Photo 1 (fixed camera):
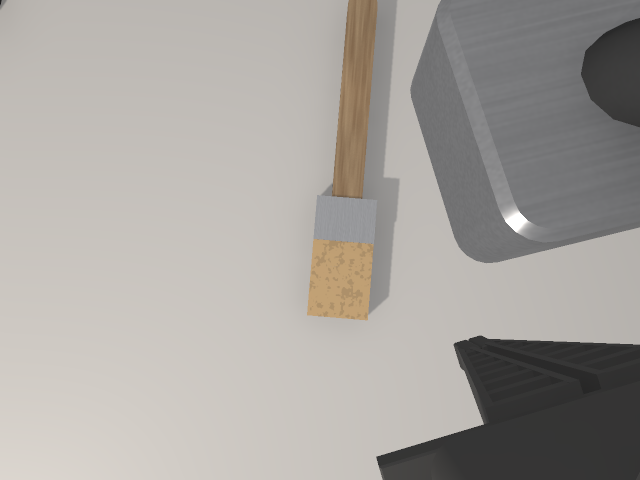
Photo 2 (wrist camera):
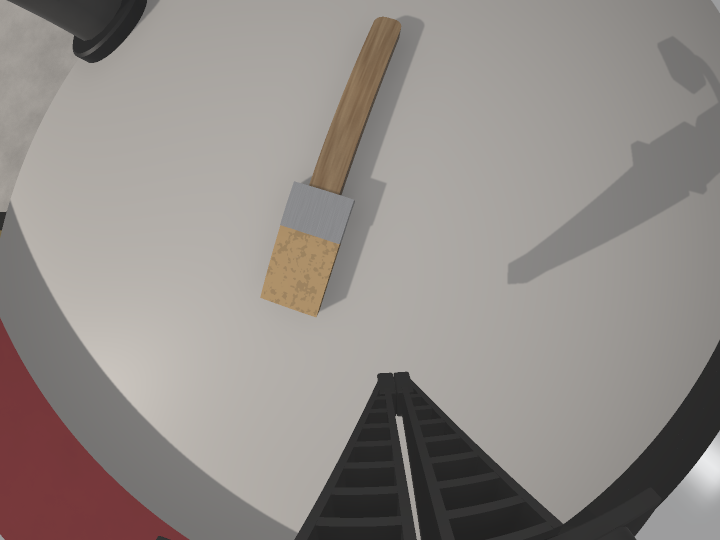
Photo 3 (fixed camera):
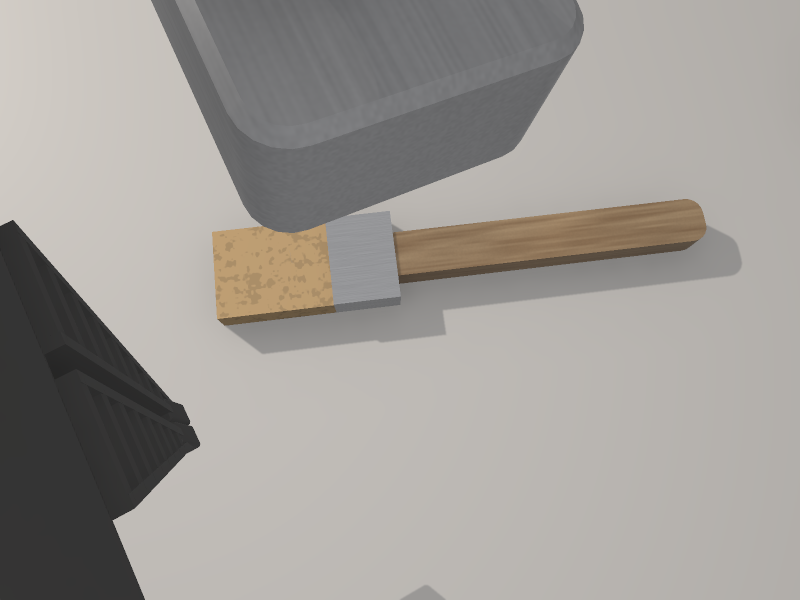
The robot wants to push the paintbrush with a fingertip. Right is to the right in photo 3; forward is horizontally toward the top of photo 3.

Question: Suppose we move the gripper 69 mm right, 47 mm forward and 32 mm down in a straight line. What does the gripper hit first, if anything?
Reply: Nothing
